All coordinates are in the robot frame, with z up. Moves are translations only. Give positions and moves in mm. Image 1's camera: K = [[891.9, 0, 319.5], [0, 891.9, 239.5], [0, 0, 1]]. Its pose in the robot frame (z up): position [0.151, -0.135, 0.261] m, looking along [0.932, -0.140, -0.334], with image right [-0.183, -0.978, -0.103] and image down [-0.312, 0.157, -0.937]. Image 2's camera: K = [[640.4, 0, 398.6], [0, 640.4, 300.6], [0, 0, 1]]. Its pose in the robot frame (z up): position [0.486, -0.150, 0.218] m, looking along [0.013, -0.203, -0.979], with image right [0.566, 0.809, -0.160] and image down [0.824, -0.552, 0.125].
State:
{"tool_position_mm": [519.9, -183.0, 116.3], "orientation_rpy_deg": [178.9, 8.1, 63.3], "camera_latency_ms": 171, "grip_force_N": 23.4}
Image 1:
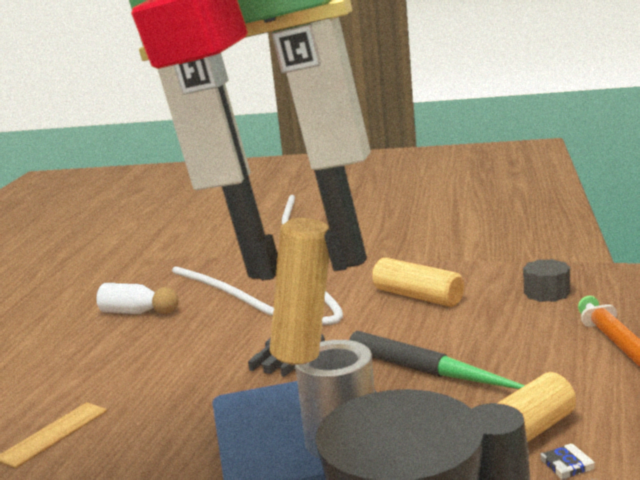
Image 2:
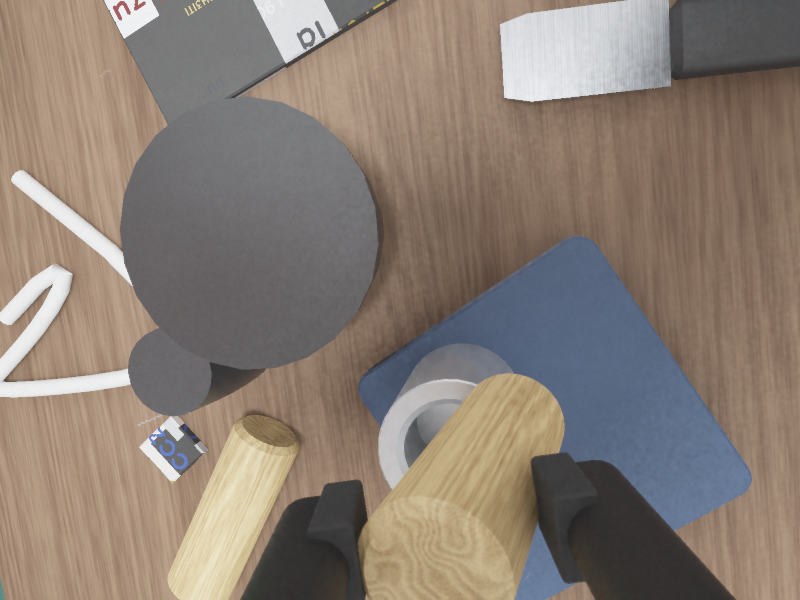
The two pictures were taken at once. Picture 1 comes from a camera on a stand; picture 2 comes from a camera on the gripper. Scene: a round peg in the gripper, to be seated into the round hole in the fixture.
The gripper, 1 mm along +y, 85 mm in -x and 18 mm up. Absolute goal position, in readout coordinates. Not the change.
[434.9, -182.0, 134.3]
